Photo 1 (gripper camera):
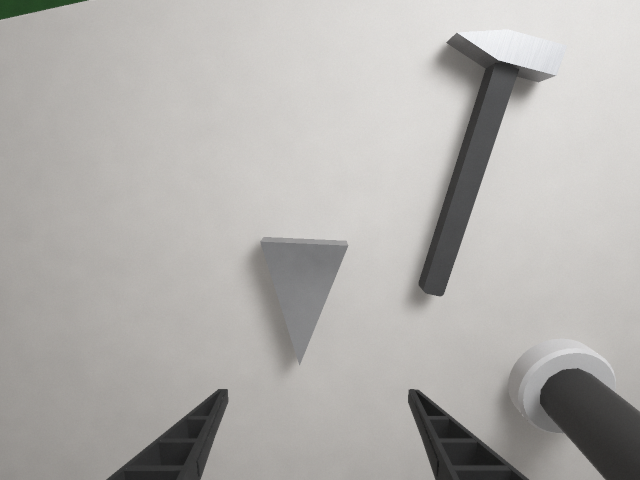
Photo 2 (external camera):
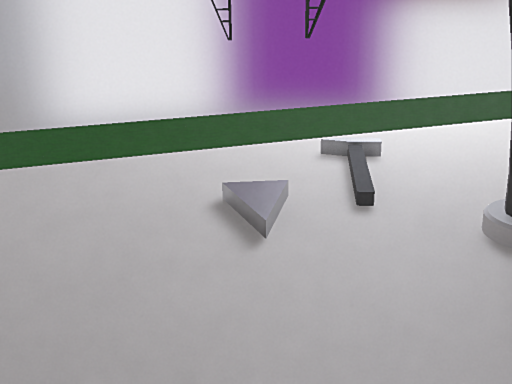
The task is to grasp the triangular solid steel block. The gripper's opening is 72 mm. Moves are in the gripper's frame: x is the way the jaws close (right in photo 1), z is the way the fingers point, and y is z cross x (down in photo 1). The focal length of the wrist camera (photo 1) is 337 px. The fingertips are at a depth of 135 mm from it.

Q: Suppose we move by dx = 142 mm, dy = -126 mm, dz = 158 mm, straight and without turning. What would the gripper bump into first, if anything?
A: Nothing

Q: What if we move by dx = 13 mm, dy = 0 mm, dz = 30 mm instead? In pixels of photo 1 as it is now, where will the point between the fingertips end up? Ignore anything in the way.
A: [345, 354]

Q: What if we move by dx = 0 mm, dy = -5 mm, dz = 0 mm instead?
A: [318, 384]
